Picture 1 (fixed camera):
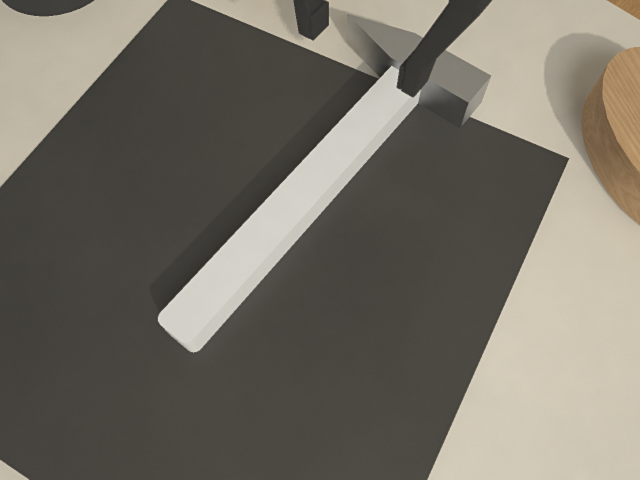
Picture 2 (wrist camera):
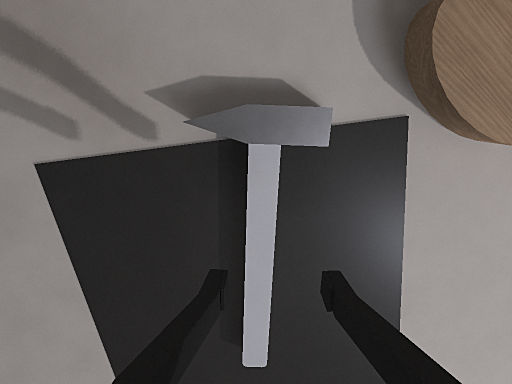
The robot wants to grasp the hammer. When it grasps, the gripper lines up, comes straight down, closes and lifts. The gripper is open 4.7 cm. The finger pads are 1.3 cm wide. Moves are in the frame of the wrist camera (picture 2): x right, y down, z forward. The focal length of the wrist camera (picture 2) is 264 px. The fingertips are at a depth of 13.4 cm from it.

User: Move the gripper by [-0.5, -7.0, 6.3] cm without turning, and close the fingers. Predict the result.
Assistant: It's held firmly, and lifts cleanly.

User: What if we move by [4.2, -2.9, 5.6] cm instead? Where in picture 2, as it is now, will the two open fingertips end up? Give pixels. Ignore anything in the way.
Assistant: [295, 214] and [360, 215]

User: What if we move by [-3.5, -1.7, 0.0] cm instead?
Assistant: [159, 247] and [251, 248]

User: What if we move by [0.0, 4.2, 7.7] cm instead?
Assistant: [238, 300] and [297, 301]

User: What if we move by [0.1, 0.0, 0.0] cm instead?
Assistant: [230, 280] and [323, 281]

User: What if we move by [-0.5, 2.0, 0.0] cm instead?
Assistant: [218, 320] and [311, 321]
